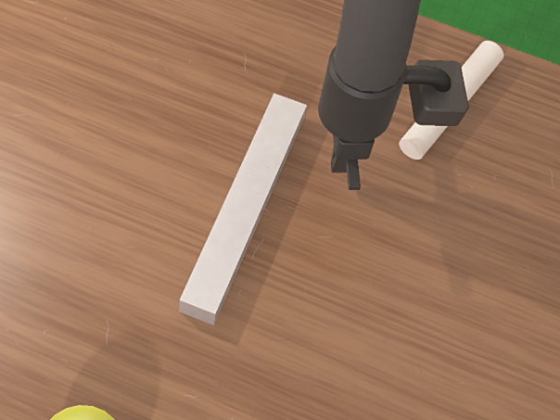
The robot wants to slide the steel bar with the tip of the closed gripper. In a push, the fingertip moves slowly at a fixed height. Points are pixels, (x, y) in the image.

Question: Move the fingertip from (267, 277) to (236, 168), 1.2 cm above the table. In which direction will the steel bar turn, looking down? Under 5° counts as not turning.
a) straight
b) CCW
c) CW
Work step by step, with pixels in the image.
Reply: In the image, it goes mostly up.
The center of mass is at (245, 205).
The push's line passes through the center of mass.
Pushing up, through the center of mass, slides it with almost no turn.
Answer: a
